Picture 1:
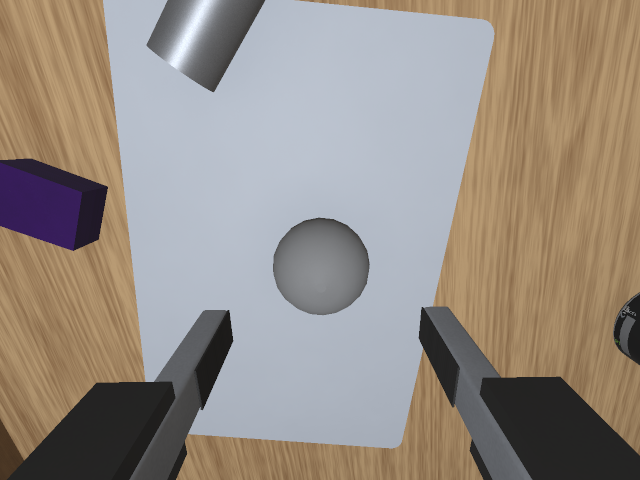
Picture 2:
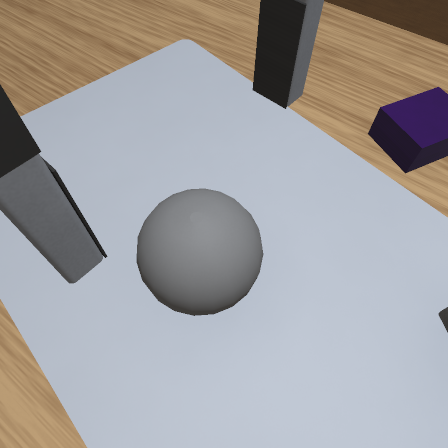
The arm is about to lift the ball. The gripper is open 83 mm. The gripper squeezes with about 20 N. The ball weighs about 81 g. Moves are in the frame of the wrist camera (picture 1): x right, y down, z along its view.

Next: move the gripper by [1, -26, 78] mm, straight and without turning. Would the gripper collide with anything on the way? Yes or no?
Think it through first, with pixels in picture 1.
Path of the gripper's tip: [325, 324] to [324, 256]
Height above the table: 105 mm to 22 mm
Nothing is in the way.
Answer: No

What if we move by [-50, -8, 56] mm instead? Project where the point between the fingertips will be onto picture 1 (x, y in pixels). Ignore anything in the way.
[243, 286]

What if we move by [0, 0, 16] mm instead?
[324, 315]

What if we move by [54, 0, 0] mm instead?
[447, 324]

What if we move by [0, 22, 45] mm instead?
[324, 341]
